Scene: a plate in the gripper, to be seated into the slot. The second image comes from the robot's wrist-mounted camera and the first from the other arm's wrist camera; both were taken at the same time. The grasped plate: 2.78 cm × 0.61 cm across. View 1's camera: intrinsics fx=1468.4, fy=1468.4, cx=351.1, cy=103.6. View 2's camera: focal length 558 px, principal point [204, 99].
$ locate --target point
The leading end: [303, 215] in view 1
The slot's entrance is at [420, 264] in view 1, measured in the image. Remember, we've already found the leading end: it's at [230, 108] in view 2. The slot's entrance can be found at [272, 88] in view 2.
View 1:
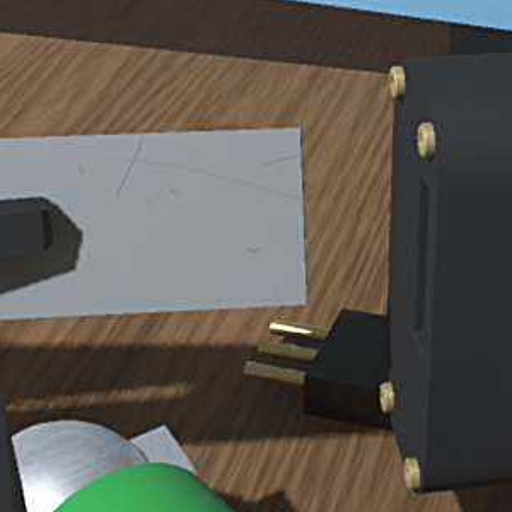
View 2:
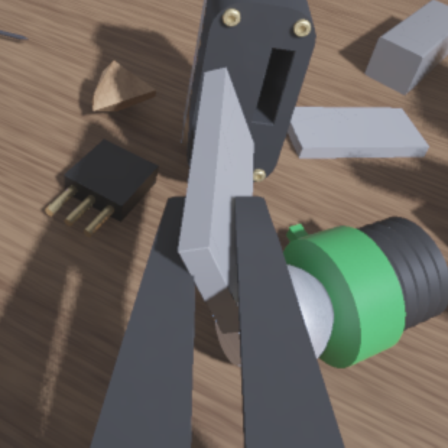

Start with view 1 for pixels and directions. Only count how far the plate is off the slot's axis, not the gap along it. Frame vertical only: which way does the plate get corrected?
Toward the bottom

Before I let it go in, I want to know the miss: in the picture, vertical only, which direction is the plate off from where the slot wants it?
Up

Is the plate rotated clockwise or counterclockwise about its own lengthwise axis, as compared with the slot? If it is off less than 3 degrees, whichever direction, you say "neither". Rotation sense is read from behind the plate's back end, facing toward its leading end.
Counterclockwise

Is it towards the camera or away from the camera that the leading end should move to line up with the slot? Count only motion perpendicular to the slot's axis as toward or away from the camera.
Towards

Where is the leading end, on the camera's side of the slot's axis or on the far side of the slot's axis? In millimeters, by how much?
Far side, 11.2 mm

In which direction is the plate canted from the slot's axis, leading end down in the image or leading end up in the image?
Down

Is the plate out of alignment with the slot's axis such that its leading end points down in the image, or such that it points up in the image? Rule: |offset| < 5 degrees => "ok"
ok

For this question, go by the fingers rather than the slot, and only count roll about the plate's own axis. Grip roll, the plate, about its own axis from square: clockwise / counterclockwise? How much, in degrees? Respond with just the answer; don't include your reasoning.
Counterclockwise, 18 degrees

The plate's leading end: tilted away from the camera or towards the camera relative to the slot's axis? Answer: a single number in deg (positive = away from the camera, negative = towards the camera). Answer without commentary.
-3

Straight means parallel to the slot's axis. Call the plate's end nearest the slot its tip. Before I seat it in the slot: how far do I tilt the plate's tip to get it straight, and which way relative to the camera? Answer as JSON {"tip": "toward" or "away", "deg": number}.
{"tip": "away", "deg": 3}

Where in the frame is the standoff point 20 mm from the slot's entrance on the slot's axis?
[291, 274]

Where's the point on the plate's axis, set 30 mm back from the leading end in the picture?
[113, 223]

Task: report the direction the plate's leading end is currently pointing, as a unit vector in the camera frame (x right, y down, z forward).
[0.99, -0.03, 0.11]

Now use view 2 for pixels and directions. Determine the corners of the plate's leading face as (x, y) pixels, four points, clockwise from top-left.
[204, 72], [226, 67], [253, 142], [233, 146]

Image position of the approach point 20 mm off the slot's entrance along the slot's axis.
[277, 129]

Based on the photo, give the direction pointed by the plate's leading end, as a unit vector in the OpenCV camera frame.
[0.08, -0.59, 0.80]

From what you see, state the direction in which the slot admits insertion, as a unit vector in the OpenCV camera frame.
[0.02, -0.60, 0.80]

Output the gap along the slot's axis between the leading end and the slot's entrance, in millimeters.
16.1 mm

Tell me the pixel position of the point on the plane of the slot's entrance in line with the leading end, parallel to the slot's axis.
[229, 77]

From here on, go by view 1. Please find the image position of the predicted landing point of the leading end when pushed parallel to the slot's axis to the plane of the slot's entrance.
[401, 208]
